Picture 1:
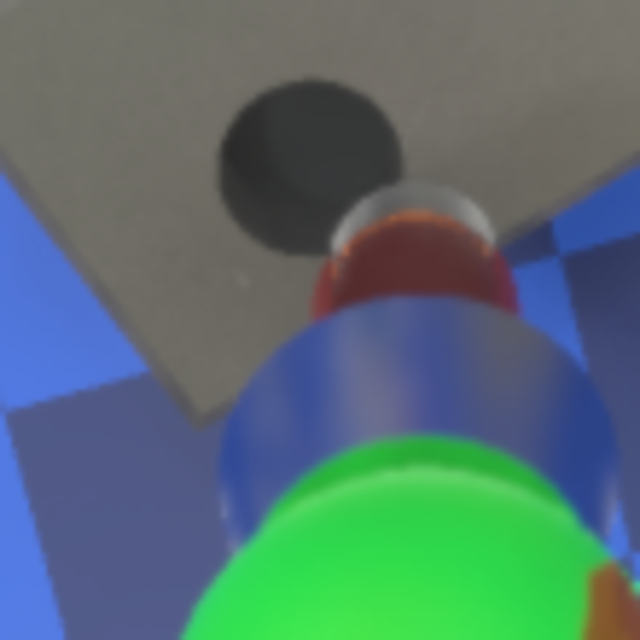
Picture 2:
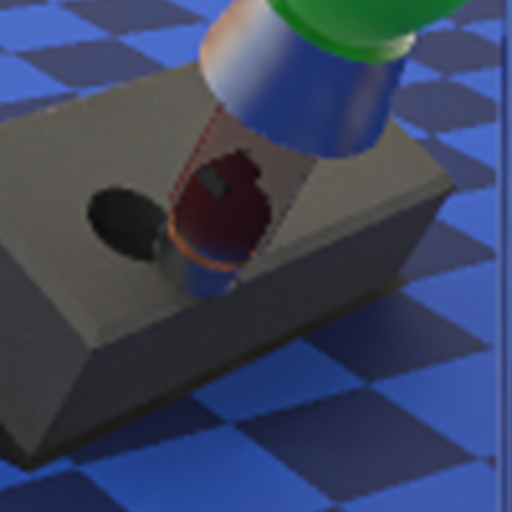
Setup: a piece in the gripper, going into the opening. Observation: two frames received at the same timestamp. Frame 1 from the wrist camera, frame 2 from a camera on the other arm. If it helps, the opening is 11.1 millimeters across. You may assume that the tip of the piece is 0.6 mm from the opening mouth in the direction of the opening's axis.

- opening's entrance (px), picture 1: (310, 170)
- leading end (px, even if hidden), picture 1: (414, 257)
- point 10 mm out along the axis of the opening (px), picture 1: (312, 242)
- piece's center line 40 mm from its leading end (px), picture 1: (419, 605)
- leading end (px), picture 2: (193, 265)
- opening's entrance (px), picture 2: (132, 224)
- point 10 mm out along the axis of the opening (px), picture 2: (169, 160)
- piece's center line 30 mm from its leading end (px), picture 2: (303, 66)
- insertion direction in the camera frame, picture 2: [-0.43, 0.80, 0.42]
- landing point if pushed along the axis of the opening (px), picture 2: (191, 269)
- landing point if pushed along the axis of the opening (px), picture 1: (414, 253)
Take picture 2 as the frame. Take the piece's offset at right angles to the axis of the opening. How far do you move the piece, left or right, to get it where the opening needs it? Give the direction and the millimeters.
8.1 mm left
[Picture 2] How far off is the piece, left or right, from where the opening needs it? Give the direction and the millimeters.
8.1 mm right
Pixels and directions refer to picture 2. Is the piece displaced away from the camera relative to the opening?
No
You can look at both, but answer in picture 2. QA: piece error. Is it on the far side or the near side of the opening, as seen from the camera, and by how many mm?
Near side, 1.3 mm
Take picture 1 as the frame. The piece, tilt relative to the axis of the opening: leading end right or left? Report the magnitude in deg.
right, 2°
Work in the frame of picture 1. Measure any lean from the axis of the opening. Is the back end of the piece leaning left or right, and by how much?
Left, 2°
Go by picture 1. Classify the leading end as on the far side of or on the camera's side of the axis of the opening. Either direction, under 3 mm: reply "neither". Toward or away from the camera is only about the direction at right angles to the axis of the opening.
far side
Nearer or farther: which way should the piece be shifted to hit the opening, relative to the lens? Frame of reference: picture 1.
Nearer
